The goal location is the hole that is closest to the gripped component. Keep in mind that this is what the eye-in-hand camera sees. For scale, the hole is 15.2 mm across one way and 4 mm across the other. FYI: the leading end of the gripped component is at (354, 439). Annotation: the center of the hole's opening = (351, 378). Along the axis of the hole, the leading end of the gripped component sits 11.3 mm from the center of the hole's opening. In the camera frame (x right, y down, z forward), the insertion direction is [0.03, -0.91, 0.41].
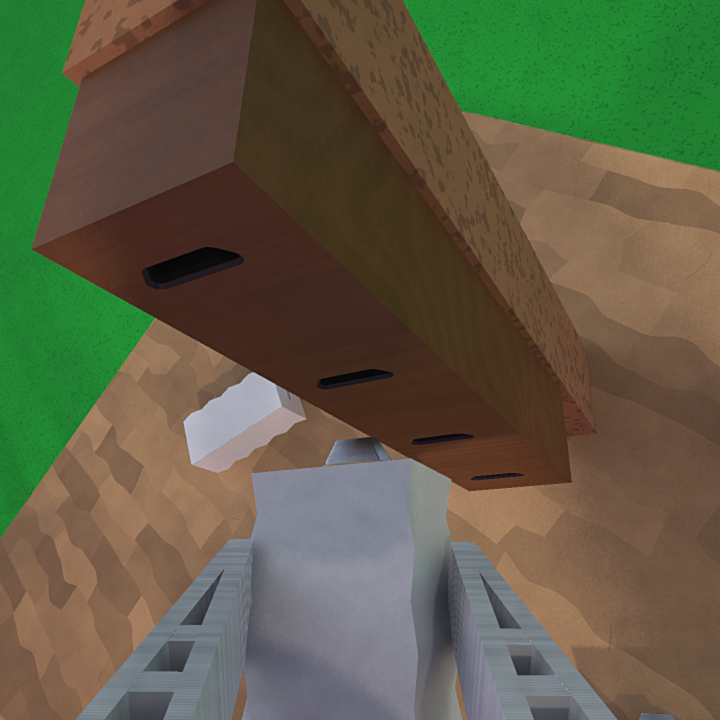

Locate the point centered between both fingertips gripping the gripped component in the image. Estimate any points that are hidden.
(351, 577)

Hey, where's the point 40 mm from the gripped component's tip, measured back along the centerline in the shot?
(354, 687)

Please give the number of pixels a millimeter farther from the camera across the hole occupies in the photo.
2.0

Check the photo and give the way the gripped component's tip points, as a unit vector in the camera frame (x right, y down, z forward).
[0.00, -0.94, 0.35]

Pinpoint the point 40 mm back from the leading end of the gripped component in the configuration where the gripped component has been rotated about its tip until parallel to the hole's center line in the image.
(346, 689)

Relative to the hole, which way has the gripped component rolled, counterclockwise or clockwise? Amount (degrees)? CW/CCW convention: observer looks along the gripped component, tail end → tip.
Clockwise, 5.1°

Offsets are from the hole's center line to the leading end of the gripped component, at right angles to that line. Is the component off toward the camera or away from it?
away

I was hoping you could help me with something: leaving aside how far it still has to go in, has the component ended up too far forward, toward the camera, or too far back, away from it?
back

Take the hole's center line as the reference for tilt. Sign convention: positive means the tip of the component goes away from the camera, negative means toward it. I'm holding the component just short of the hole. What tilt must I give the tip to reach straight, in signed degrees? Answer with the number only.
3.4

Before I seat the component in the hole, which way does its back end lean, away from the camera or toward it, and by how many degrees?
Away from the camera, by 3.4 degrees.

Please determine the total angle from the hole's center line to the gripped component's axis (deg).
3.9°
